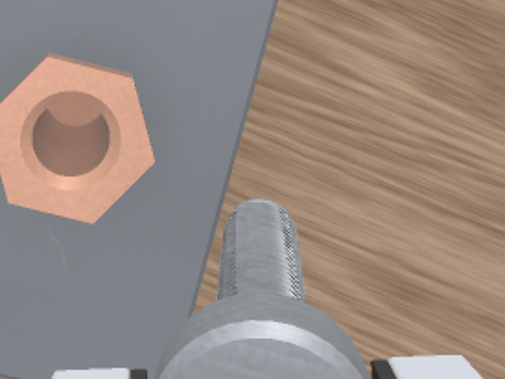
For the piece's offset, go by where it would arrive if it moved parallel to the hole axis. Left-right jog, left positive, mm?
26.1 mm
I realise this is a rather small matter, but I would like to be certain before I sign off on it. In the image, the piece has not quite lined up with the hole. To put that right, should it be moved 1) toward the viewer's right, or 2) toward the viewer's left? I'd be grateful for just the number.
2
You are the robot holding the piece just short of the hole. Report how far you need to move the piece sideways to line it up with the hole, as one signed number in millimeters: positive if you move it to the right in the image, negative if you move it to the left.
-26.1 mm
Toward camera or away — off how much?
22.3 mm away from the camera.
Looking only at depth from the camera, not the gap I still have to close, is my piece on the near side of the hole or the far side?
It's on the far side.
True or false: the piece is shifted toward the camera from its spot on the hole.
False
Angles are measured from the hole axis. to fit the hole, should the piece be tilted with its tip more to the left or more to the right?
left
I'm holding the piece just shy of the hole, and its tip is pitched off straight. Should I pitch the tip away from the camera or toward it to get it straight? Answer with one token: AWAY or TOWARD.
TOWARD
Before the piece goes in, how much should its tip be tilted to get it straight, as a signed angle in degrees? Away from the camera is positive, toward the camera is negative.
-4°
